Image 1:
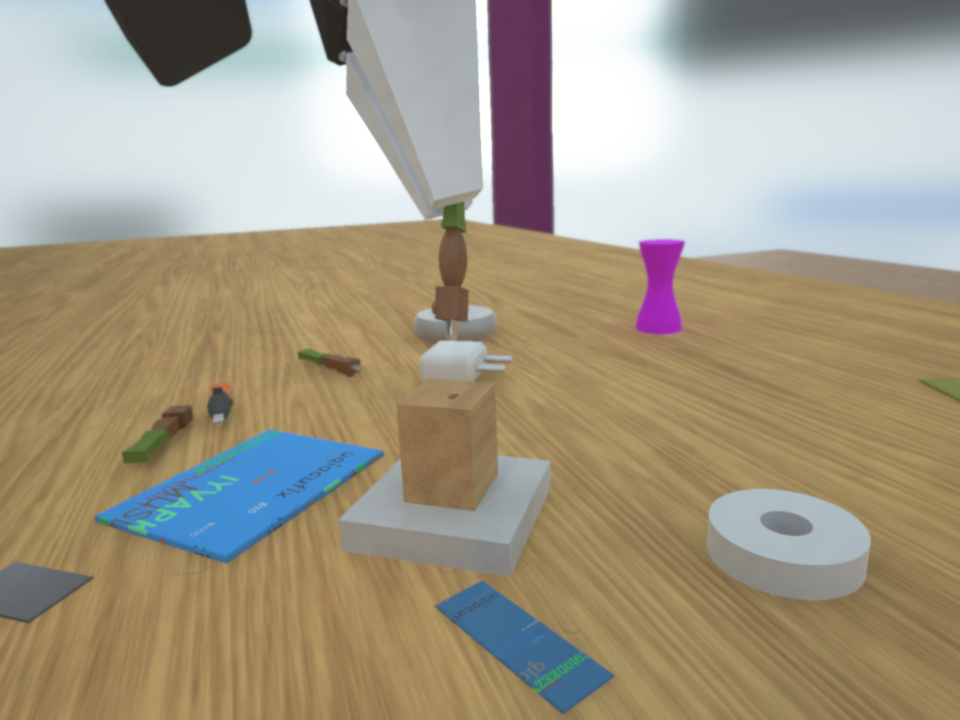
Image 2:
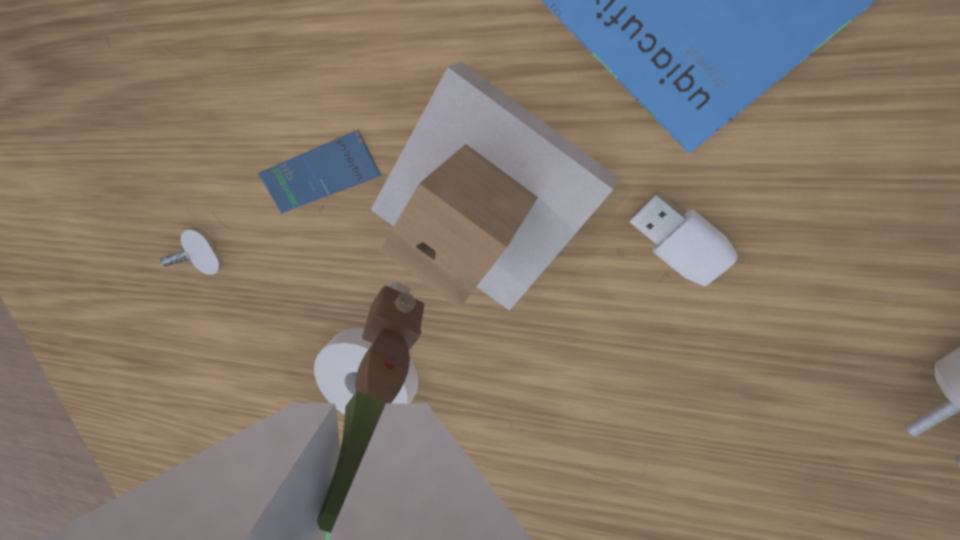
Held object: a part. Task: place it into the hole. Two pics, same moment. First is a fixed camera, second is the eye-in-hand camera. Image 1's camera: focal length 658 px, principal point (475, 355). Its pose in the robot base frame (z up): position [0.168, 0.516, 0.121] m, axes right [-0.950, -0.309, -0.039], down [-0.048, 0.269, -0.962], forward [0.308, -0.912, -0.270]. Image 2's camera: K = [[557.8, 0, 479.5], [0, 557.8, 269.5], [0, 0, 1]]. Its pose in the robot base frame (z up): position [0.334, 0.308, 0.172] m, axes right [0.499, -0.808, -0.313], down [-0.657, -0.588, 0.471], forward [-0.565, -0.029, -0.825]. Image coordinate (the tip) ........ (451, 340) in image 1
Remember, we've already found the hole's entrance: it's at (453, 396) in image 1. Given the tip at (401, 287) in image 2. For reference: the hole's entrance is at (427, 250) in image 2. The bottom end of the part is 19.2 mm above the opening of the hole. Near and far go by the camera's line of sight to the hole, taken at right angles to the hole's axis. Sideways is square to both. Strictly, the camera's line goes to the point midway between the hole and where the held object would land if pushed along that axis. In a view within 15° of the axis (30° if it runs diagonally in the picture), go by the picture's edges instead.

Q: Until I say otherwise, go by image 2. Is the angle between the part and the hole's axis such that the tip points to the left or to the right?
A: left
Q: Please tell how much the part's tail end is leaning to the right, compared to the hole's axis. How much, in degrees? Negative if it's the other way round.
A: 17.6
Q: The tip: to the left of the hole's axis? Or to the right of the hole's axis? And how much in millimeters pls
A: right, 1 mm
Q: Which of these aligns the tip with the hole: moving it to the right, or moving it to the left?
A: left
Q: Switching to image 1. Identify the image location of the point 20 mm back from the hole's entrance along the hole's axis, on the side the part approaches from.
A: (450, 339)
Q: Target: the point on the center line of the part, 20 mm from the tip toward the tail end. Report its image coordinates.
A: (452, 280)
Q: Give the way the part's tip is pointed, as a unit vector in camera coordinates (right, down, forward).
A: [-0.03, 1.00, -0.03]
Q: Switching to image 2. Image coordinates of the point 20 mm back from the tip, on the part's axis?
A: (388, 345)
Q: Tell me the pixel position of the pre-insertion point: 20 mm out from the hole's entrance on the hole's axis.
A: (395, 286)
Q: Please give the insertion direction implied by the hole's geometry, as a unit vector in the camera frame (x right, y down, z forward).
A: [0.31, -0.47, 0.82]
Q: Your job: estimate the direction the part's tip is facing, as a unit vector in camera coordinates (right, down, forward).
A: [0.03, -0.61, 0.79]
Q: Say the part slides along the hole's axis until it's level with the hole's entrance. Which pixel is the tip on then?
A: (431, 252)
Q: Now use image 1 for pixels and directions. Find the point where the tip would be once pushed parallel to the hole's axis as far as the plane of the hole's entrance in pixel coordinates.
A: (453, 394)
